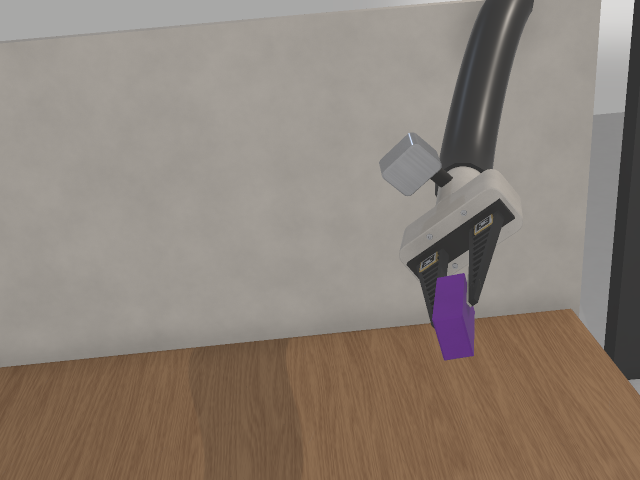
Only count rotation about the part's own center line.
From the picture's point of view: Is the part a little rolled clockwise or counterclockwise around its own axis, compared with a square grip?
clockwise
